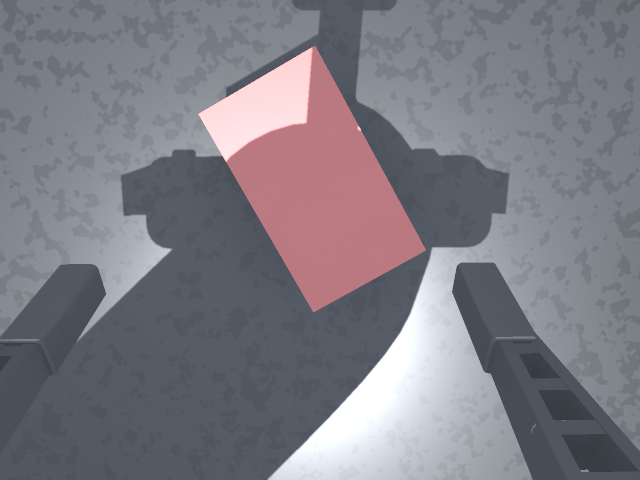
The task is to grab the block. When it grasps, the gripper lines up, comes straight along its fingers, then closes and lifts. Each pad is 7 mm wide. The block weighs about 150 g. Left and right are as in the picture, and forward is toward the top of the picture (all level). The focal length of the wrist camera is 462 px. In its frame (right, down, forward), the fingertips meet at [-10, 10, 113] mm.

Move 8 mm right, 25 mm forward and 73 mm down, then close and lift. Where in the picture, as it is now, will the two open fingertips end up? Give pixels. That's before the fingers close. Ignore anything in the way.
[206, 181] and [423, 180]

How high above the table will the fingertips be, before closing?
20 mm

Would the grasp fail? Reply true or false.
false

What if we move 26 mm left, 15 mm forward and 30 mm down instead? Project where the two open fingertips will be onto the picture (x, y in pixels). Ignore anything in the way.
[62, 211] and [343, 210]
